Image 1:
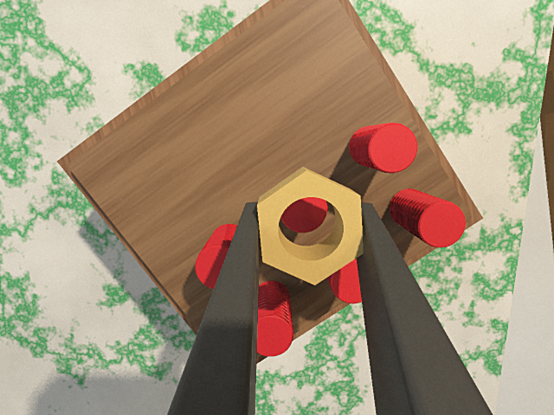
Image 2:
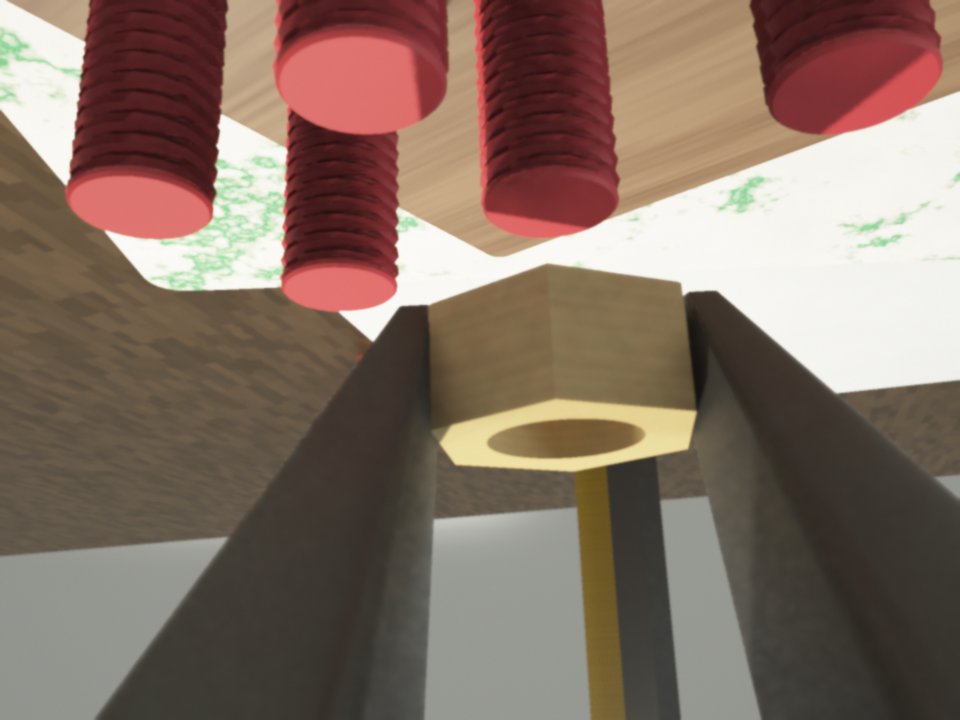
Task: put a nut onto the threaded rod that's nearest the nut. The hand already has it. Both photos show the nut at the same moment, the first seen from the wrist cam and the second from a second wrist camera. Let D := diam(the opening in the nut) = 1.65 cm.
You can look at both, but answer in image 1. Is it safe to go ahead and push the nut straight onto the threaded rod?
Yes. It's lined up and straight, so push it straight on.
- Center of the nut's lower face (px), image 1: (306, 218)
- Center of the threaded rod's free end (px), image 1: (303, 210)
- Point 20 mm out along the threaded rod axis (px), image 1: (308, 223)
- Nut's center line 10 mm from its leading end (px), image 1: (309, 226)
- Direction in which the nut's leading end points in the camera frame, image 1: [0.00, -0.18, 0.98]
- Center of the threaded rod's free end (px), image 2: (550, 209)
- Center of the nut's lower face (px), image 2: (557, 318)
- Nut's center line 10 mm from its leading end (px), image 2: (563, 406)
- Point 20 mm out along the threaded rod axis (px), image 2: (561, 377)
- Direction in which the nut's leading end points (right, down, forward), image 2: [-0.03, -0.94, 0.33]
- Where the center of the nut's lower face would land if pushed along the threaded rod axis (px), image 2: (551, 209)
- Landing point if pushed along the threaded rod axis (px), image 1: (303, 209)
